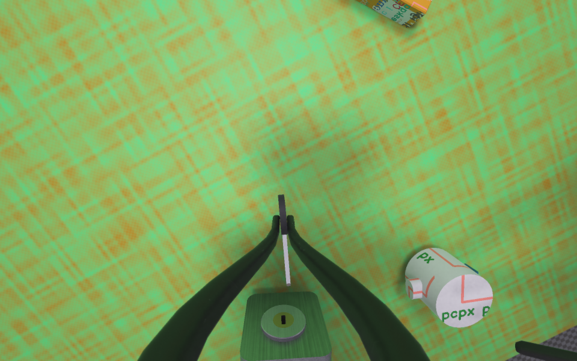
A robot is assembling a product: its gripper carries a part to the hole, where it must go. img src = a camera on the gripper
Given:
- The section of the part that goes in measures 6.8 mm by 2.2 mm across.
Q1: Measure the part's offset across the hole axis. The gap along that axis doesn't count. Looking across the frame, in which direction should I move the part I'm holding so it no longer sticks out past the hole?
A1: To the left.
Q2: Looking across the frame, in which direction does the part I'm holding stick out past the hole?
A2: To the right.
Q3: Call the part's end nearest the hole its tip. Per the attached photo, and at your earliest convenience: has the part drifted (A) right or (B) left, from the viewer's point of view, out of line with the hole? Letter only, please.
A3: A
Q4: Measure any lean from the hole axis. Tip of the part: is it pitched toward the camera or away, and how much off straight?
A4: Toward, 2°
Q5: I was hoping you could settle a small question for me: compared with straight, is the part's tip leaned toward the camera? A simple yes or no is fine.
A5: Yes
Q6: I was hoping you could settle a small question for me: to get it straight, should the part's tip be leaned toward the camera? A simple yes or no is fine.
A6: No
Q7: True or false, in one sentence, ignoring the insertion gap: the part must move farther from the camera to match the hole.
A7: True, it must move farther from the camera.
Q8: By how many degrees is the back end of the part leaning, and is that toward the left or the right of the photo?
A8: 4°, toward the left.
